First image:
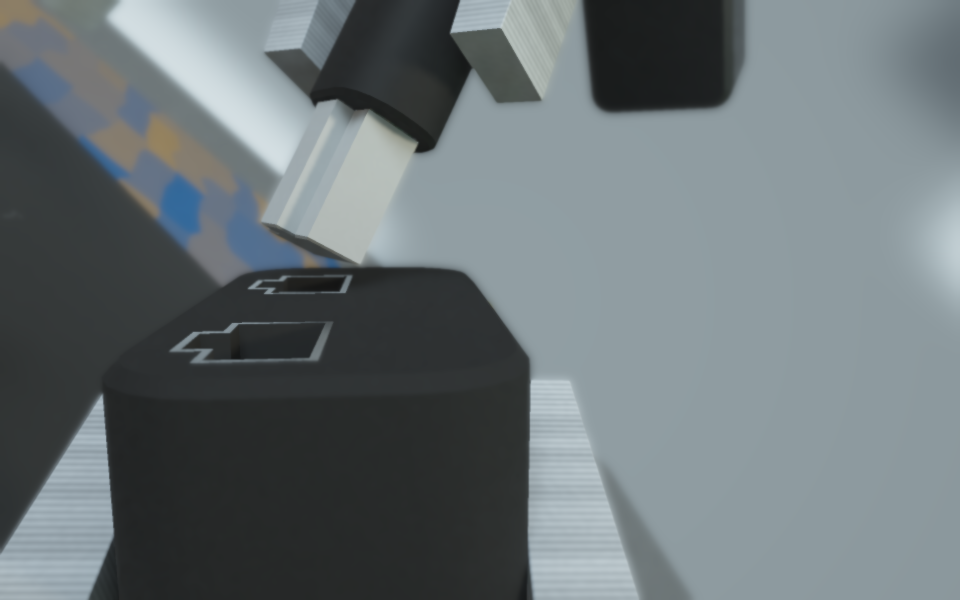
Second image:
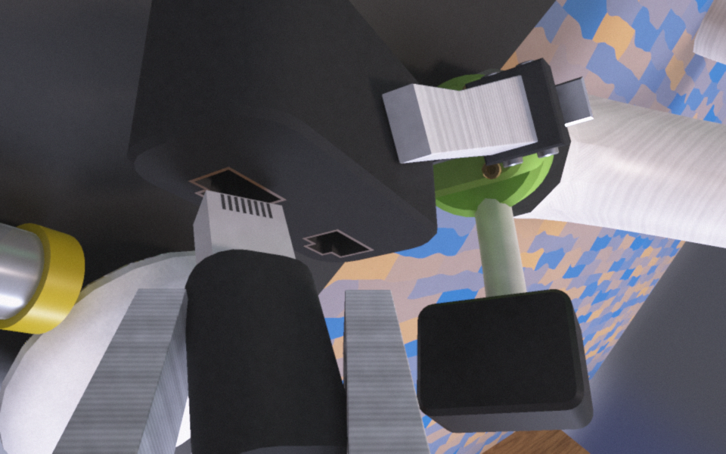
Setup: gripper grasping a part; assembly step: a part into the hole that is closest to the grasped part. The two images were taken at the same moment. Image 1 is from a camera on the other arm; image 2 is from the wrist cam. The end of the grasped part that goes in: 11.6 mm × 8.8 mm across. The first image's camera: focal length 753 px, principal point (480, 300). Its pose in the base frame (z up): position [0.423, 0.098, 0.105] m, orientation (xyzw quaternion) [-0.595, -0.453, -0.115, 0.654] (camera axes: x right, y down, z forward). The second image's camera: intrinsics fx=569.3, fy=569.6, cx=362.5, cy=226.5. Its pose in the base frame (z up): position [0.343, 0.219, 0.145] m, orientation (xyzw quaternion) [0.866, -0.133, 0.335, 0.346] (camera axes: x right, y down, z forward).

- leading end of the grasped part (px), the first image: (311, 248)
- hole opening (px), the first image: (311, 284)
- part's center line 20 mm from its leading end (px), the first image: (388, 87)
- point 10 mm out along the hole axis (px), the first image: (308, 191)
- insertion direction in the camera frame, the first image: [-0.01, 0.99, 0.17]
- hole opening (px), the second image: (239, 190)
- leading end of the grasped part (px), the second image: (237, 214)
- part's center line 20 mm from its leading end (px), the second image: (254, 314)
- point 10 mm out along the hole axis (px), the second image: (234, 251)
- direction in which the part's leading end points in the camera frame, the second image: [-0.26, -0.64, 0.72]
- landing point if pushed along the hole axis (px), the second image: (239, 190)
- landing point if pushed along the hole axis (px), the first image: (312, 284)

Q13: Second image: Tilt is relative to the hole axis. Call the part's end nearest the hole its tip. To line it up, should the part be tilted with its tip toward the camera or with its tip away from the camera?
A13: Tilt it 28° with its tip toward the camera.

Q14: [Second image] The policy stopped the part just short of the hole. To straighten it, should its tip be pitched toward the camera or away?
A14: Its tip should be pitched toward the camera.

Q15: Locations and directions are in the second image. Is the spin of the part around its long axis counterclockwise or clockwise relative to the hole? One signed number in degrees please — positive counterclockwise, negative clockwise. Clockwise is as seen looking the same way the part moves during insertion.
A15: 29
